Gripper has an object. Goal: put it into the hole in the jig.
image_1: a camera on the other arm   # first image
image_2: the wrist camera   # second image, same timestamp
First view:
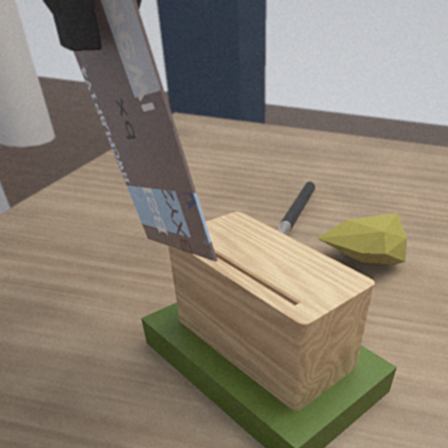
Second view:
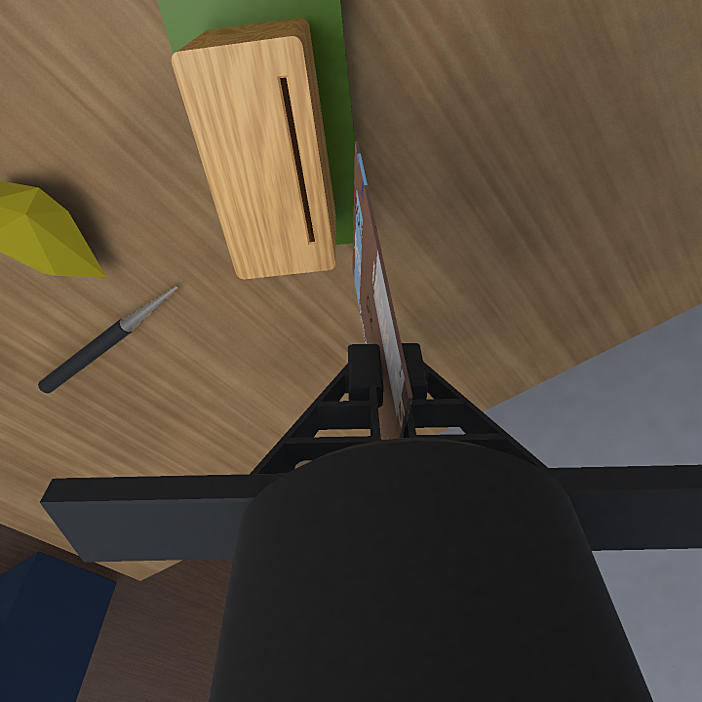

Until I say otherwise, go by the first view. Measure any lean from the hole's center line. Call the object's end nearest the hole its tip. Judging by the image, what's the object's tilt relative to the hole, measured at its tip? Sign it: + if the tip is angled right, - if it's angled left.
13°
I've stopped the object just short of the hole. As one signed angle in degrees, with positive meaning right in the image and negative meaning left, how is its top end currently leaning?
-13°
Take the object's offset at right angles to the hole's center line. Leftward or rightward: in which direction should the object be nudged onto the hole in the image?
Rightward
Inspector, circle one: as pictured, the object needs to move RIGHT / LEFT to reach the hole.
Right
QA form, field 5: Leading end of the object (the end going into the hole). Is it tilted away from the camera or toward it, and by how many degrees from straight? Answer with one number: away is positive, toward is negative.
-11°
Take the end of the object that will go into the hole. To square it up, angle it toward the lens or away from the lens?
Away from the lens
